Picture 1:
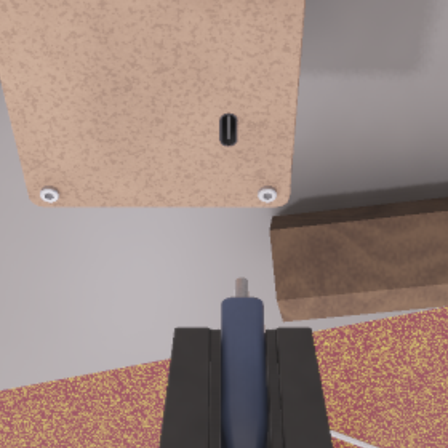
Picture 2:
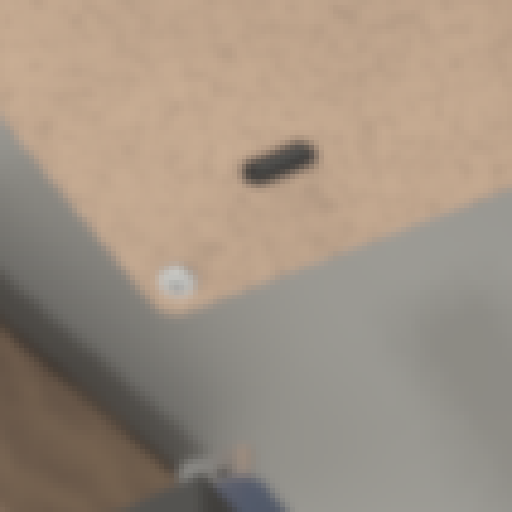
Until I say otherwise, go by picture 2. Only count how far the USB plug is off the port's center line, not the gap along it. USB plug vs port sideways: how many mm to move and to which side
1 mm, right

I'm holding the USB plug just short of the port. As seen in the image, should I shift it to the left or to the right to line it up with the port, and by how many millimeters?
To the right, 1 mm

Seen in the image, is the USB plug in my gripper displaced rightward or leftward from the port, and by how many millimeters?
Leftward, 1 mm

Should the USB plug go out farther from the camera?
No
